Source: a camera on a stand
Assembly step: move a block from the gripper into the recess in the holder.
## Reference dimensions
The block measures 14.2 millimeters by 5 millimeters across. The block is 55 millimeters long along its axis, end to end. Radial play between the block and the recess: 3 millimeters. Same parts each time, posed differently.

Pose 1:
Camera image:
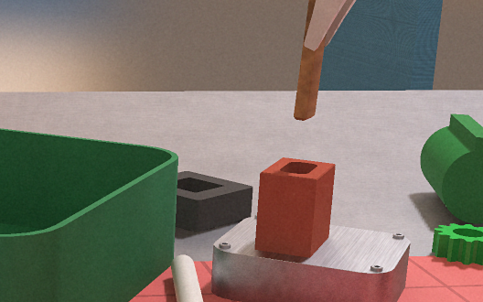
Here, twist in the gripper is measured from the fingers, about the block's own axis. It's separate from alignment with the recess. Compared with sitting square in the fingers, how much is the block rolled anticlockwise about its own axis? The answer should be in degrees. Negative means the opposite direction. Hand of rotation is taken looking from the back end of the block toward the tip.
0
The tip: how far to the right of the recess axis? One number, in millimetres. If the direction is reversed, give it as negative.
0
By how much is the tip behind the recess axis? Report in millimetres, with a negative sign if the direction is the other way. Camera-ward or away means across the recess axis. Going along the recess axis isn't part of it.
2
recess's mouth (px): [298, 167]
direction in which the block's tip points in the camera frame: [-0.11, 0.95, 0.28]

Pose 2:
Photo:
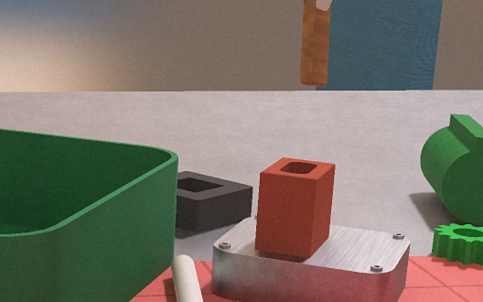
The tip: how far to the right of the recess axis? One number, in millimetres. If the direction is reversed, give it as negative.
3
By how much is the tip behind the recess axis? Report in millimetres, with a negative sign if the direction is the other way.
-1
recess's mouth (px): [298, 167]
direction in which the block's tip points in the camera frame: [-0.04, 0.99, 0.12]

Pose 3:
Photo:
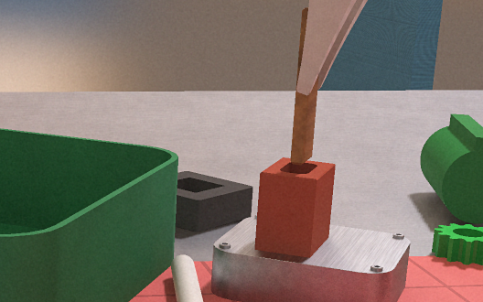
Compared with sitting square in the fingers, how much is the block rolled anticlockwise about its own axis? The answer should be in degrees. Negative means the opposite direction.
0
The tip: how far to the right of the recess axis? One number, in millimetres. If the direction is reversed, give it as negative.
1
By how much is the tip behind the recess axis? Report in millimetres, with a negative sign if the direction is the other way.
-1
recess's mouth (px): [298, 167]
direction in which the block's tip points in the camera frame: [-0.06, 0.95, 0.31]

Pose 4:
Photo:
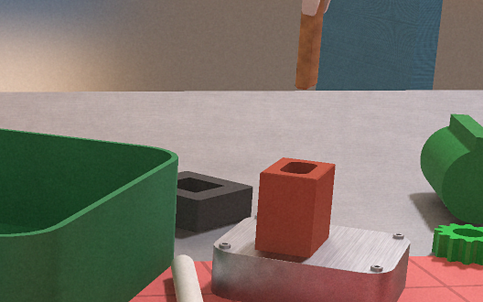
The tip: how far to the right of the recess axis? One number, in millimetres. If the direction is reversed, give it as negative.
0
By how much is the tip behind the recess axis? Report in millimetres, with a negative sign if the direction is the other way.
0
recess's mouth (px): [298, 167]
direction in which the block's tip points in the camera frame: [-0.06, 0.95, 0.31]
